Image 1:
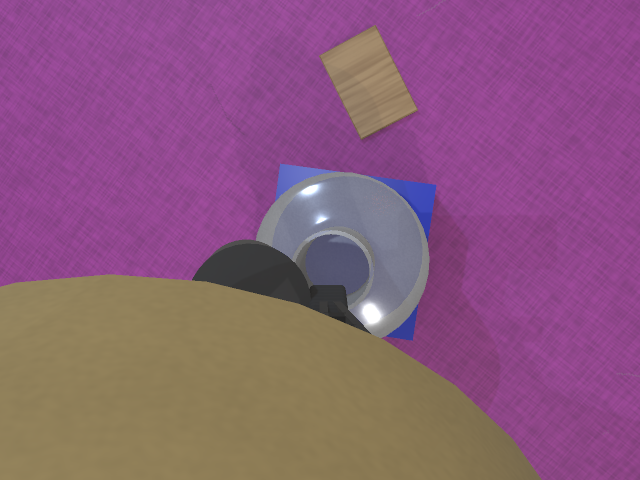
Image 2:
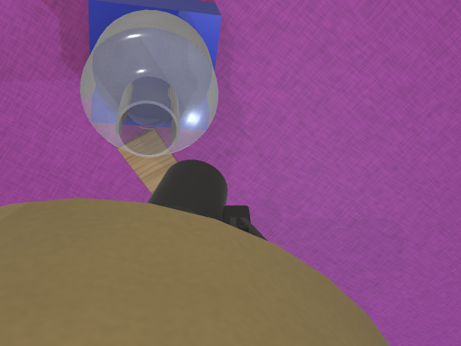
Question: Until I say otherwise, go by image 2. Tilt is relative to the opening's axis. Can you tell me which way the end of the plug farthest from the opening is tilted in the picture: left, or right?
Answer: Left
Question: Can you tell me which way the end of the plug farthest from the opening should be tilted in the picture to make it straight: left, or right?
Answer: Right
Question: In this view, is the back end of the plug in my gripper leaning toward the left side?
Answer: Yes
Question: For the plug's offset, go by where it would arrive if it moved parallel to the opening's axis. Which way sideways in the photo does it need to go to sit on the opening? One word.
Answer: left
